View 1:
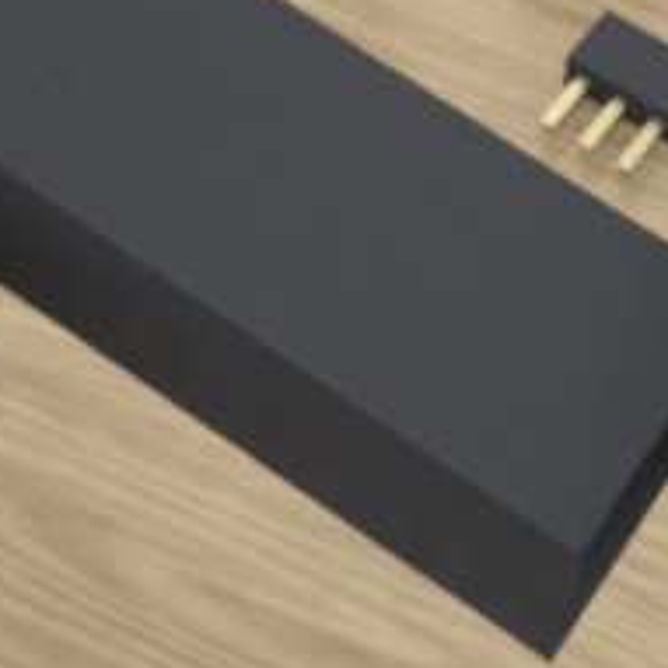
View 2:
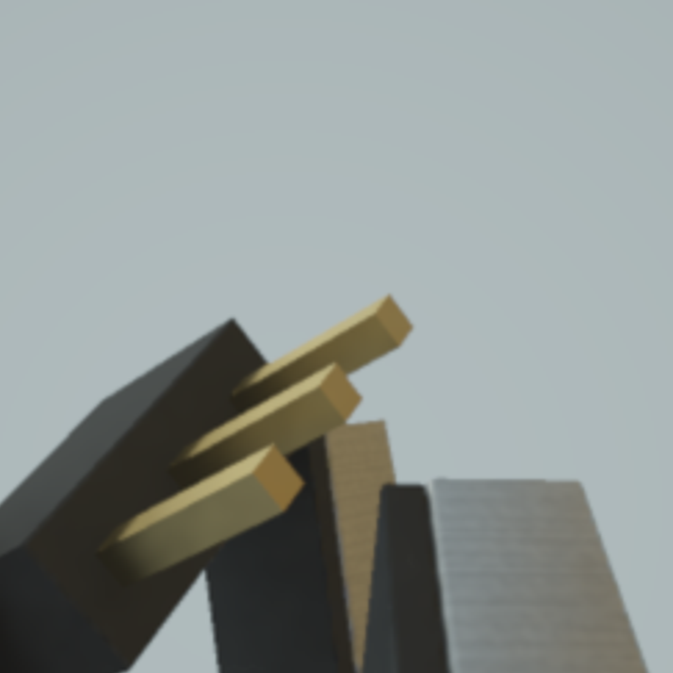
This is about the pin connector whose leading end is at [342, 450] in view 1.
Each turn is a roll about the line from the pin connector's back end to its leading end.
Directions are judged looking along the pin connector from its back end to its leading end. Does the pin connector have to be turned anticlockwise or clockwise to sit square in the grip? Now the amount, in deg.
31 degrees anticlockwise

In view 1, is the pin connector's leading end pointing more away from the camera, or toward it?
away

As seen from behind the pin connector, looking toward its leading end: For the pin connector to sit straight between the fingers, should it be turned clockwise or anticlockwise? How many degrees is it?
31 degrees anticlockwise
